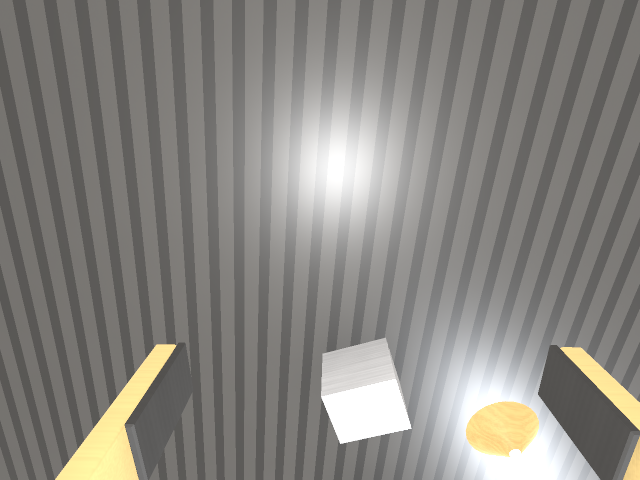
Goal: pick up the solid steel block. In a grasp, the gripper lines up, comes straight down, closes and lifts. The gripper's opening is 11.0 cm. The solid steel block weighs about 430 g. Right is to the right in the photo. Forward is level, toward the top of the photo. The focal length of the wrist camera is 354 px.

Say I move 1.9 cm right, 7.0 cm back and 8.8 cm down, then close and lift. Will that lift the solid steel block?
Yes
